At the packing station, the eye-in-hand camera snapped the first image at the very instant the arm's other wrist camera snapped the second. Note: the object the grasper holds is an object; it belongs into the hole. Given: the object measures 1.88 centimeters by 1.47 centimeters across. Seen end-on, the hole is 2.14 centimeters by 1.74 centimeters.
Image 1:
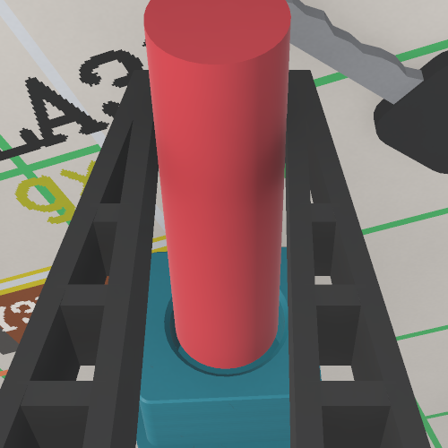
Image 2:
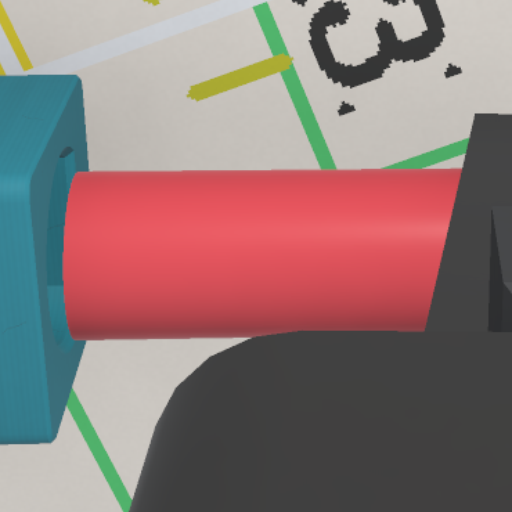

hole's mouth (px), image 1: (227, 318)
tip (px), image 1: (226, 322)
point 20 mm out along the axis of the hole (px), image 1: (223, 255)
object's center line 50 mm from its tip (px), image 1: (221, 131)
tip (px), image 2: (77, 255)
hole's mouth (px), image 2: (68, 249)
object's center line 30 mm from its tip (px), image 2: (345, 252)
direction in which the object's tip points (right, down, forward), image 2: [-1.00, 0.00, -0.07]
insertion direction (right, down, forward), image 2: [-1.00, 0.01, -0.05]
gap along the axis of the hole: 1 mm
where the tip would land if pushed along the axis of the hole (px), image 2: (65, 255)
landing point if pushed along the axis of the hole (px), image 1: (227, 326)
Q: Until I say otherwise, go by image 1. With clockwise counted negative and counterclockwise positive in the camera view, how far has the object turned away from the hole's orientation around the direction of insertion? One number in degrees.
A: -3°
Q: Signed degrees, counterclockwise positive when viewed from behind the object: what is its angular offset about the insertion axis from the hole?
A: -3
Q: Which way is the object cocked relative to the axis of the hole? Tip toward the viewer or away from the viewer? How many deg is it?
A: toward, 1 degree
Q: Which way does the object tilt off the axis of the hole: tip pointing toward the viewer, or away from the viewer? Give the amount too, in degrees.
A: toward, 1 degree
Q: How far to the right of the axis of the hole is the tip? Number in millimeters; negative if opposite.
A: 0
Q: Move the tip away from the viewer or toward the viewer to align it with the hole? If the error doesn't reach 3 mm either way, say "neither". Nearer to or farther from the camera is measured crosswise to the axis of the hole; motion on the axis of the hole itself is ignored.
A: neither
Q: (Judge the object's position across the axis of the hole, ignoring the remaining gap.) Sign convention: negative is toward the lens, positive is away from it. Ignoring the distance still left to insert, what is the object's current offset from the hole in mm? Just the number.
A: -2
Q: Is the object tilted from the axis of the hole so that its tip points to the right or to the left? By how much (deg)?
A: left, 1 degree
